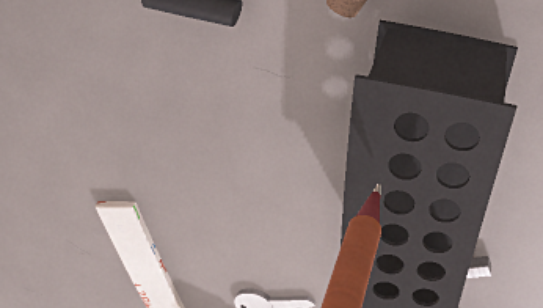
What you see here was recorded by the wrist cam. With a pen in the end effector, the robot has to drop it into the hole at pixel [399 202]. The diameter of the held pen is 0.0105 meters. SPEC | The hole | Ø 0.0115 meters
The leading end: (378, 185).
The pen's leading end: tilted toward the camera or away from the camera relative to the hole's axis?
Away

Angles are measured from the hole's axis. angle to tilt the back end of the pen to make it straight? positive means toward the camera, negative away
-6.1°

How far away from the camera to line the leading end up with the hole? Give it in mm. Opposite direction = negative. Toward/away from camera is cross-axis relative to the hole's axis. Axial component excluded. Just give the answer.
+10

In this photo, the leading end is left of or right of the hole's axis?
Left

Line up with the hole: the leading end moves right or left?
Right

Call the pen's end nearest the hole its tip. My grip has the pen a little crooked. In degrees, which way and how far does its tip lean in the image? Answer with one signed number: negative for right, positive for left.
-1.8°

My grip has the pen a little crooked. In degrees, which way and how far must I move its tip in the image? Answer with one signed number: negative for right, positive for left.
1.8°
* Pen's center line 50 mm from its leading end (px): (347, 285)

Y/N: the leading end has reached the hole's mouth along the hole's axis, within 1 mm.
No
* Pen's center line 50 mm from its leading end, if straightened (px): (350, 299)
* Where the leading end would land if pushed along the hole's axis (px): (381, 176)
